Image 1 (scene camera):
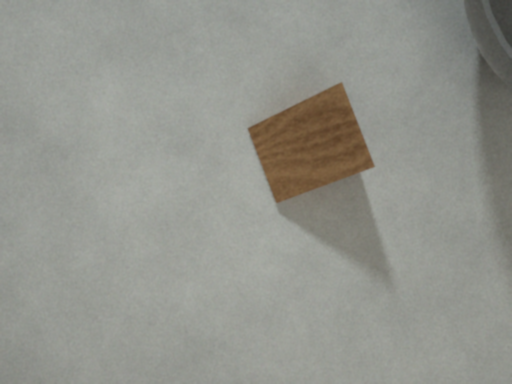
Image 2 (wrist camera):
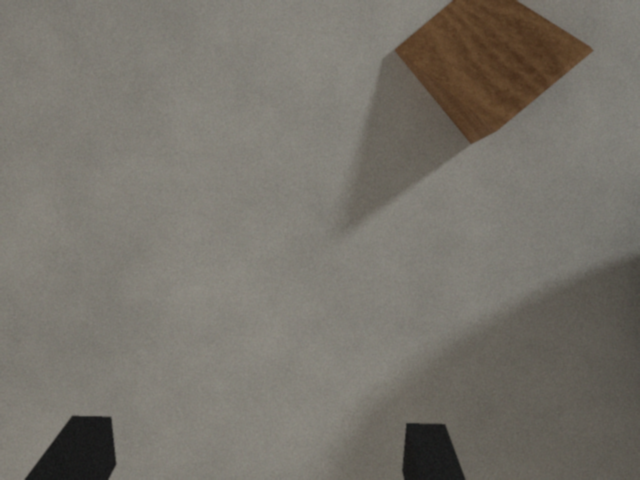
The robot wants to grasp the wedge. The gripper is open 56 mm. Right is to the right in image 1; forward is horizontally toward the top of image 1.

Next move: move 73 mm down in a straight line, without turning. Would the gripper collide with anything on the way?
No
